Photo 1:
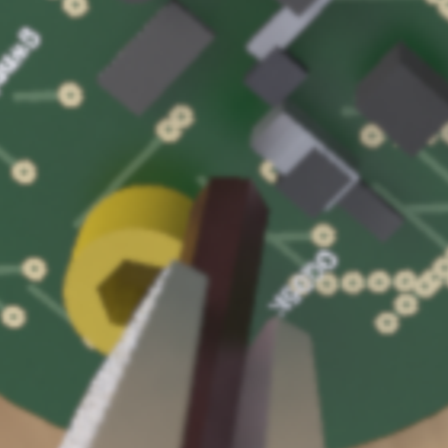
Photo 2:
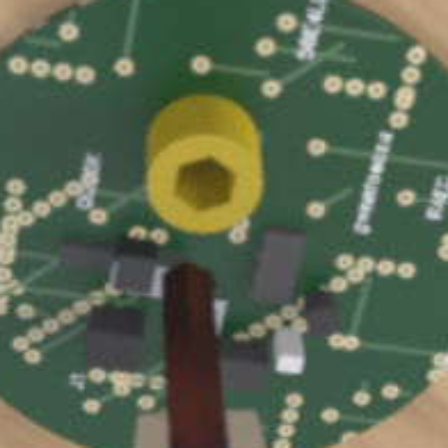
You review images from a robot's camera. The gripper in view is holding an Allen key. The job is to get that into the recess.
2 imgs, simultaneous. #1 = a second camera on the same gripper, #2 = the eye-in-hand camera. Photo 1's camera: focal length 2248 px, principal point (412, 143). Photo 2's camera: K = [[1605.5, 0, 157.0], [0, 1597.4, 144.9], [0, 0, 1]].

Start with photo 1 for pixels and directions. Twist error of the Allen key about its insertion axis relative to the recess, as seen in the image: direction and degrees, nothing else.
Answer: counterclockwise 11°

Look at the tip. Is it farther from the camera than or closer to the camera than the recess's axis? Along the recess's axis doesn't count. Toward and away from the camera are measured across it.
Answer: closer

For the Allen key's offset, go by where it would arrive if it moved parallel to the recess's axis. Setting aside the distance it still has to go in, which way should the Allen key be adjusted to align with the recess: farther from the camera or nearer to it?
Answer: Farther

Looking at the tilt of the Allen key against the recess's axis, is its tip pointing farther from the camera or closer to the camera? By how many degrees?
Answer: farther, 1°

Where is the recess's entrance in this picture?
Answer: (138, 296)

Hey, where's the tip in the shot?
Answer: (230, 206)

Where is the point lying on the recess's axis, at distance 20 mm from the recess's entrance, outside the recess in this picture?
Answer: (109, 412)

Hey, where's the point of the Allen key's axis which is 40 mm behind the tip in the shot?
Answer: (183, 439)

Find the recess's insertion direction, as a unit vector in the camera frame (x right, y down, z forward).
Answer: [0.00, -0.38, 0.92]

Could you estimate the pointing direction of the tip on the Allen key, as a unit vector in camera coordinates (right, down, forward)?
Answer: [0.00, -0.36, 0.93]

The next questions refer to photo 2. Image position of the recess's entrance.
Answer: (204, 184)

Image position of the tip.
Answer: (186, 281)

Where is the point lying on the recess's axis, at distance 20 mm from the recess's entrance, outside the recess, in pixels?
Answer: (210, 290)

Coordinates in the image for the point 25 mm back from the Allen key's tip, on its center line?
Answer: (196, 430)

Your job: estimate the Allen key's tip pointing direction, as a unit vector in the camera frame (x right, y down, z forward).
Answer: [-0.02, -0.52, 0.86]

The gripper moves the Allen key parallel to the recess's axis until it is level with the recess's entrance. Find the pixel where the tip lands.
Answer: (186, 275)

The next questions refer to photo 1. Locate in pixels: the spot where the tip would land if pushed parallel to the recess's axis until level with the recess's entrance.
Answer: (232, 199)

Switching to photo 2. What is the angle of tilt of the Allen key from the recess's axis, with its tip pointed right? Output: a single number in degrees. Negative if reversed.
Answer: -1

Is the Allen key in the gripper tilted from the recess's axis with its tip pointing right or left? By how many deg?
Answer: left, 1°

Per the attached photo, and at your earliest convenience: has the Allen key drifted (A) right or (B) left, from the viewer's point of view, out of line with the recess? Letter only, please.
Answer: B
